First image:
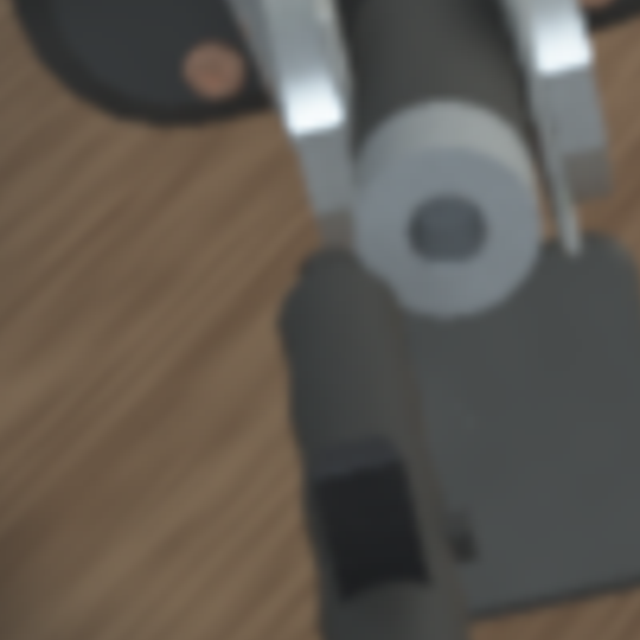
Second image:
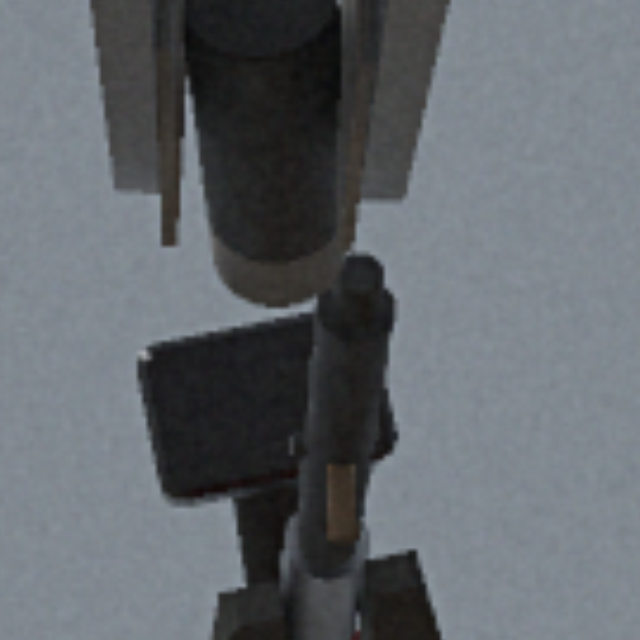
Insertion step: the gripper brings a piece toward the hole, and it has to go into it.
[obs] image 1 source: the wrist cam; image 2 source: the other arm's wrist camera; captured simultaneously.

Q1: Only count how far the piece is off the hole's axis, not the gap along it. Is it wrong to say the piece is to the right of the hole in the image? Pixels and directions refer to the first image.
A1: Yes
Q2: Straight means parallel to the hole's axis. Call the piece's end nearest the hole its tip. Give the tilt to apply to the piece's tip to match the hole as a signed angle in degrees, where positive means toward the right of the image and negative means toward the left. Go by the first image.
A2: +5°
